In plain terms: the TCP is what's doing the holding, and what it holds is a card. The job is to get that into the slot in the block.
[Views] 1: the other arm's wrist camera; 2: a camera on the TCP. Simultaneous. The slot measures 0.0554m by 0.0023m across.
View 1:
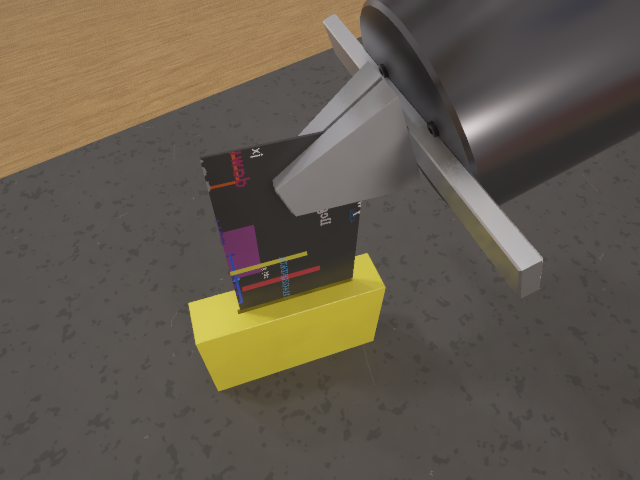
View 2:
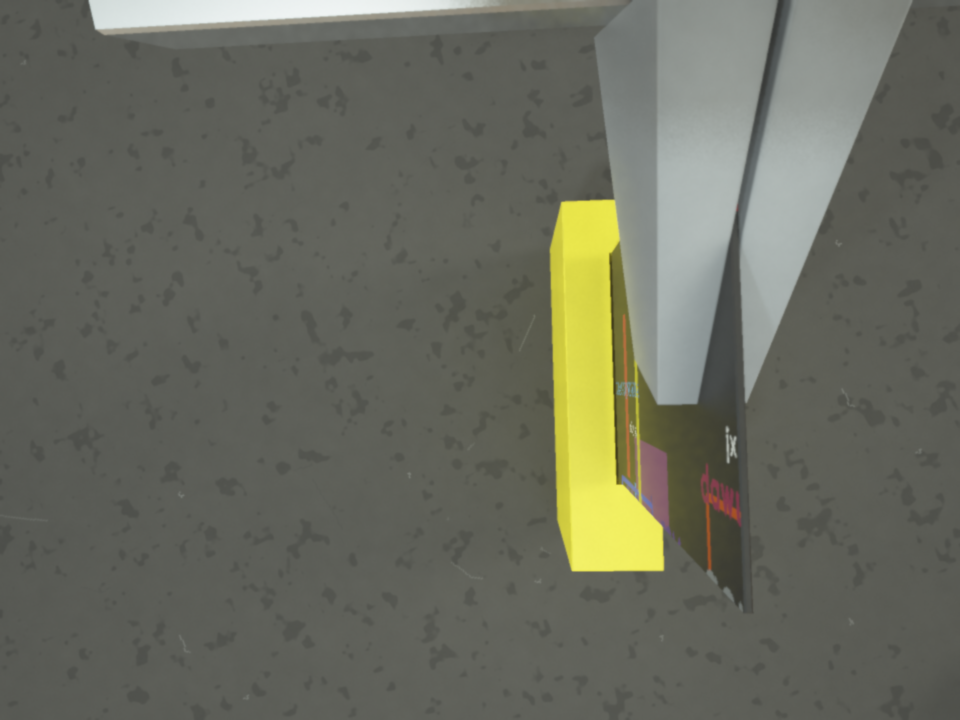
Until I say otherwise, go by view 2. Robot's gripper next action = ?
It's lined up and straight, so slide it straight in.
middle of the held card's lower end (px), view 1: (297, 292)
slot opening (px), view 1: (296, 294)
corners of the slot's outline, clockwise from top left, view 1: (237, 309), (351, 276), (353, 280), (238, 314)
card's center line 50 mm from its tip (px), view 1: (293, 218)
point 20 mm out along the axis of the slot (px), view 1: (295, 269)
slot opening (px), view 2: (617, 367)
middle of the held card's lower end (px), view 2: (617, 365)
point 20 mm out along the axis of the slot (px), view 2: (632, 365)
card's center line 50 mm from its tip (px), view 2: (662, 358)
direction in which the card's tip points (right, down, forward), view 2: [0.07, 0.03, 1.00]
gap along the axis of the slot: 1.0 mm
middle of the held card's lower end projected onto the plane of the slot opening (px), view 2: (616, 365)
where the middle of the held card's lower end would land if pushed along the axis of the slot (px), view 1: (297, 294)
